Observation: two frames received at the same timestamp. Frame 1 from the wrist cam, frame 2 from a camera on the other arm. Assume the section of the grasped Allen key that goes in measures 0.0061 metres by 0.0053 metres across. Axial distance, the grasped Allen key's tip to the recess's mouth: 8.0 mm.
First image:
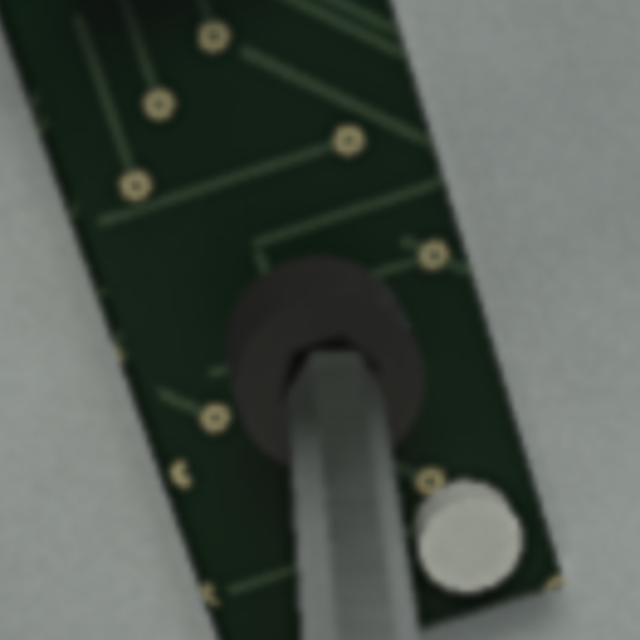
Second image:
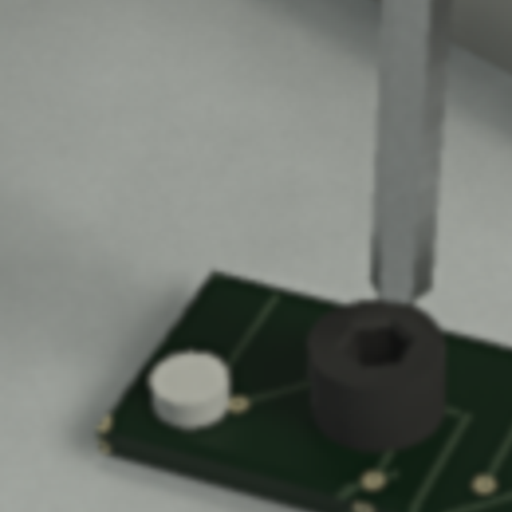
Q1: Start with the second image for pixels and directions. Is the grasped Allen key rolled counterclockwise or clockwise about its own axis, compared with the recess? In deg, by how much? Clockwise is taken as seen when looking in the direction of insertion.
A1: 17° clockwise

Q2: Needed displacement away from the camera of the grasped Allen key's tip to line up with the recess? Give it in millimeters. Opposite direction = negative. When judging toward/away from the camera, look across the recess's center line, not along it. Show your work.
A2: The second image: tip at x=400, y=287, recess at x=376, y=342
The first image: tip at x=334, y=388, recess at x=330, y=385
Let g be the gap along the axis, d the offset away from the second image's camera, and s the offset to the right in the second image
s ≈ 2.6 mm
In the second image it looks 5.1 mm out along the axis: 0.75 g + 0.66 d = 5.1
In the first image it looks 0.2 mm across the axis (right is positive): -0.91 d - 0.4 s = 0.2
Solving: g = 8.0 mm, d = -1.4 mm
Answer: 1.4

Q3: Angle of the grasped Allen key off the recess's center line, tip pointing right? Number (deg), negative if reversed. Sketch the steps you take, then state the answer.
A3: Tip at x=400, y=287
20 mm back along its center line: x=410, y=110
If it were straight, that would be at x=394, y=117
The difference has a component of 16.6 px right
At about 11.13 px/mm, that's 16.6 / 11.13 = 1.5 mm
Its back end leans asin(1.5 / 20) = 4° that way, so its tip points left
Answer: -4

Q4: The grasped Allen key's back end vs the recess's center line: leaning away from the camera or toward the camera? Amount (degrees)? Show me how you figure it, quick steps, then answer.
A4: If it were straight, the grasped Allen key would be seen about 50° from end-on
It's seen about 53° from end-on
Its back end leans 53 - 50 = 3° away from the camera, so its tip points toward the camera
Answer: 3° away

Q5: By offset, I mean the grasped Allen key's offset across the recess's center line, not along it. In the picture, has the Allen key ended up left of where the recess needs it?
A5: No

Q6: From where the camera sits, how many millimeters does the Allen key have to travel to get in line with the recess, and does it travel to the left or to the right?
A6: 2.6 mm, to the left
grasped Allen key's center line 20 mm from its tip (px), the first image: x=346, y=502
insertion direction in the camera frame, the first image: [-0.09, -0.36, 0.93]
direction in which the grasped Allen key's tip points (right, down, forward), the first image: [0.00, -0.34, 0.94]
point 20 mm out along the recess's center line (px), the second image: x=368, y=180
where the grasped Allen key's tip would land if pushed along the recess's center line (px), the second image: x=403, y=350
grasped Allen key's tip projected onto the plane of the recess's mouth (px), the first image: x=320, y=347

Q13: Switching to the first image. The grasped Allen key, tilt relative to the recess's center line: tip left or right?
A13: right

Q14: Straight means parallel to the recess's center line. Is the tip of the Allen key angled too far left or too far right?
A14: Too far right

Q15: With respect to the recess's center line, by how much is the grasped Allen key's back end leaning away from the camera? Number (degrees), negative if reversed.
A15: -3

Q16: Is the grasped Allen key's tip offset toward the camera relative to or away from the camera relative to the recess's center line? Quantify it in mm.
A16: 2.9 mm toward

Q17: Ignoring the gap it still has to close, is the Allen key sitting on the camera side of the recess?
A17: Yes
